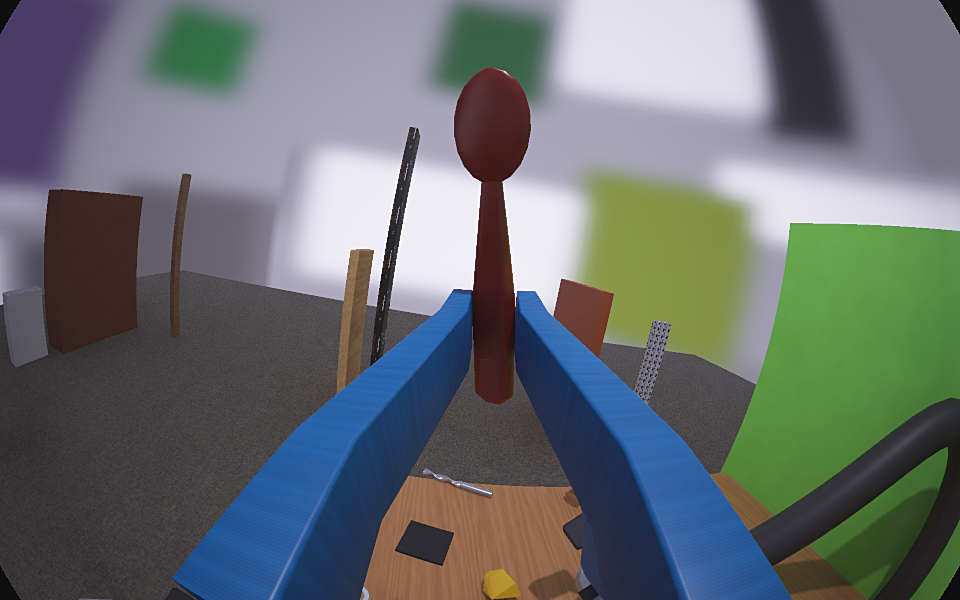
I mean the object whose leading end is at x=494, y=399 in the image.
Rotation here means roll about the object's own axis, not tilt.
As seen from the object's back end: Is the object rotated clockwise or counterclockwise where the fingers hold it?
clockwise
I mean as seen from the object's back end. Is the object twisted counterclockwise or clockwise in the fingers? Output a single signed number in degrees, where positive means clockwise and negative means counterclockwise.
20
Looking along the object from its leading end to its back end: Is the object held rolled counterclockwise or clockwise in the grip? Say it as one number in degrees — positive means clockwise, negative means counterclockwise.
-20
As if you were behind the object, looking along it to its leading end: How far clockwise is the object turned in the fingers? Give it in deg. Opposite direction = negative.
20
